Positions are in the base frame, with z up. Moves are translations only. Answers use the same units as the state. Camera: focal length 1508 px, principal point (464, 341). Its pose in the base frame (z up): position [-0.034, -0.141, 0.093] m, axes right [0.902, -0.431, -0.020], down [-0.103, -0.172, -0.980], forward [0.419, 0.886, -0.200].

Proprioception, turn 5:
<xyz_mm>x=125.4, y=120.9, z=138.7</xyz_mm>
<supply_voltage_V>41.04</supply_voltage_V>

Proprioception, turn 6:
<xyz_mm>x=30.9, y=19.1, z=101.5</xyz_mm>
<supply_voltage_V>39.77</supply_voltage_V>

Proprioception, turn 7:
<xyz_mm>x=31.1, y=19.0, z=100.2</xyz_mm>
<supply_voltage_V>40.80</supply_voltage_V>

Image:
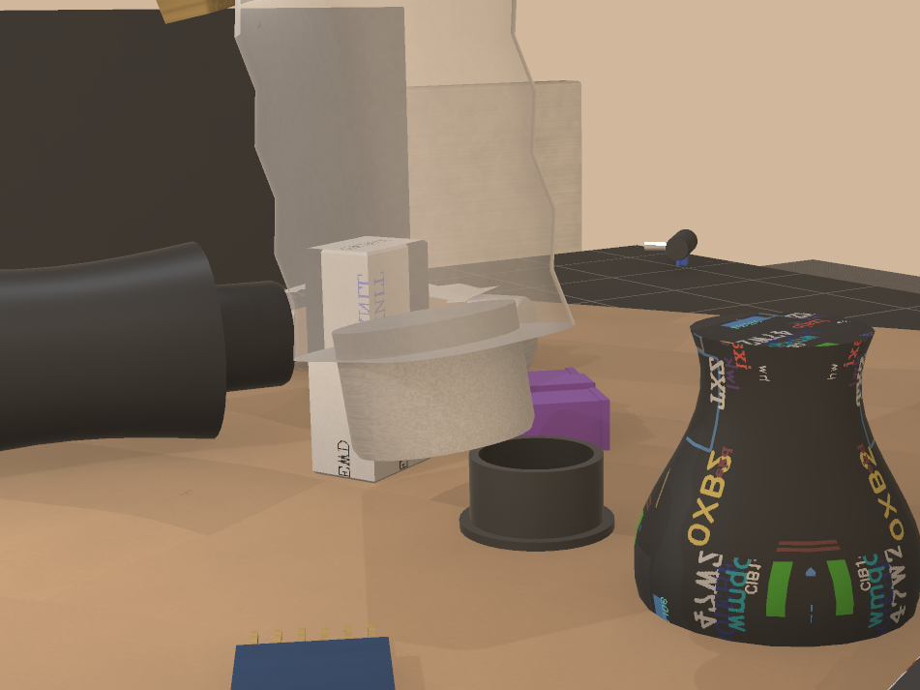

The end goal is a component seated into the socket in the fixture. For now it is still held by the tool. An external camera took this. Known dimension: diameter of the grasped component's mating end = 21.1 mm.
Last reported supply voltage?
40.80 V

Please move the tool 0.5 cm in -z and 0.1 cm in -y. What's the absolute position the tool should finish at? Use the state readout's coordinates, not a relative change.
x=31.1, y=18.0, z=95.2

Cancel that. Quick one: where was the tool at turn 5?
x=125.4, y=120.9, z=138.7
